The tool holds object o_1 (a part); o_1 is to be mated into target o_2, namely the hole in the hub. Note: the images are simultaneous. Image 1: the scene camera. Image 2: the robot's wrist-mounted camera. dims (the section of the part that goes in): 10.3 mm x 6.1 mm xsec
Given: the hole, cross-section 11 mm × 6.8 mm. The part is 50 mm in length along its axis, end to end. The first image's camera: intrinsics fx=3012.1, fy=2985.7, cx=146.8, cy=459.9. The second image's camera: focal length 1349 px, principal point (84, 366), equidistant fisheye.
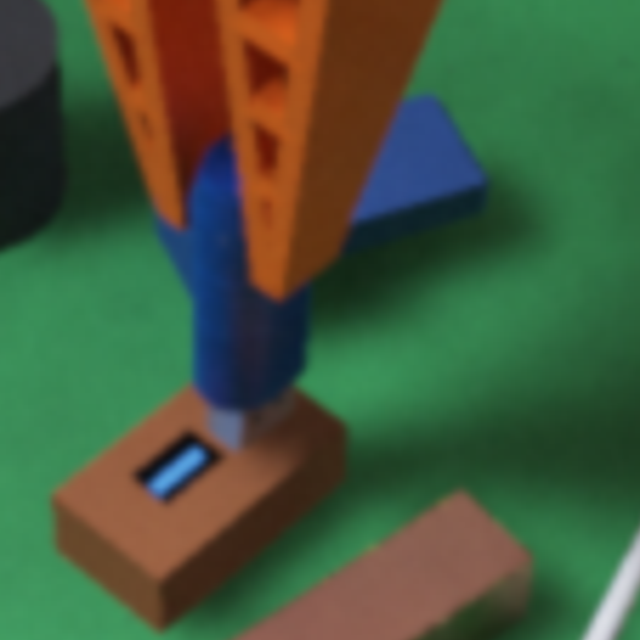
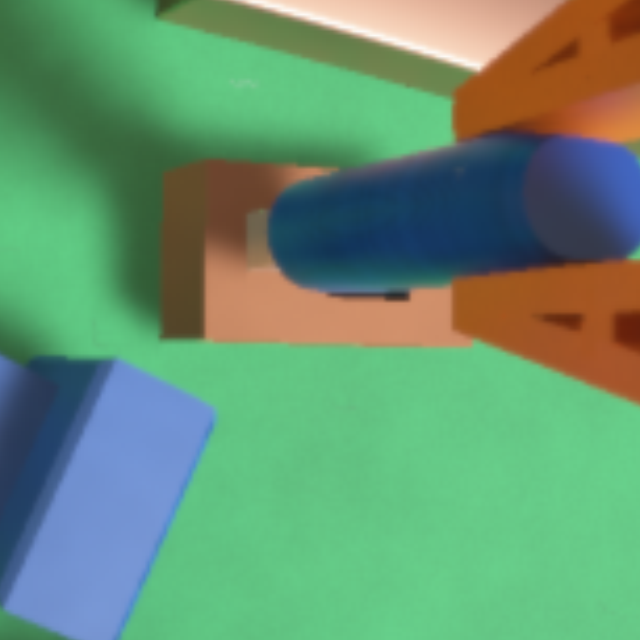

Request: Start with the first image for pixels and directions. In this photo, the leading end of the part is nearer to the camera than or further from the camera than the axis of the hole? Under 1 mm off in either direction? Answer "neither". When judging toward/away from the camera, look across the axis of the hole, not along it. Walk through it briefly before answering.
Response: The first image: tip at (250, 420), hole at (178, 466)
The second image: tip at (288, 243), hole at (369, 269)
Let g be the gap along the axis, d the offset away from the first image's camera, and s the offset to the right in the first image
s ≈ 9.3 mm
In the first image it looks 5.9 mm out along the axis: 0.6 g + 0.8 d - 0.02 s = 5.9
In the second image it looks -8.5 mm out along the axis: 0.52 g - 0.69 d - 0.5 s = -8.5
Solving: g = 1.3 mm, d = 6.6 mm
Final answer: Further
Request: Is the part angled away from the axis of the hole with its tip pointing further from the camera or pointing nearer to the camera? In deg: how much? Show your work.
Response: Tip at (250, 420)
20 mm back along its center line: (251, 322)
If it were straight, that would be at (251, 322)
The difference has a component of 0.0 px nearer to the camera
At about 6.16 px/mm, that's 0.0 / 6.16 = 0.0 mm
Its rear end leans asin(0.0 / 20) = 0° that way
Final answer: 0°
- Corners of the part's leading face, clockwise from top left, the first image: (205, 429), (260, 385), (294, 410), (239, 455)
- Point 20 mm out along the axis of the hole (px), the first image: (176, 369)
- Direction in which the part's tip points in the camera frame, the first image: [0.02, 0.60, 0.80]
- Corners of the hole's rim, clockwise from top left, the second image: (327, 235), (411, 241), (410, 301), (326, 297)
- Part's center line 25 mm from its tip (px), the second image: (412, 224)
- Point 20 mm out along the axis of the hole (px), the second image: (471, 258)
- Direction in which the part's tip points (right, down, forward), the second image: [-0.32, -0.01, 0.95]
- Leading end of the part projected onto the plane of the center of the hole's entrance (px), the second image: (282, 244)
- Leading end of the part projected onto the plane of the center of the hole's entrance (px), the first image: (250, 426)
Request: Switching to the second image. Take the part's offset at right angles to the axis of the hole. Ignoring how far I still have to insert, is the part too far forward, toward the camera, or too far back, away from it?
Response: It's too far forward.
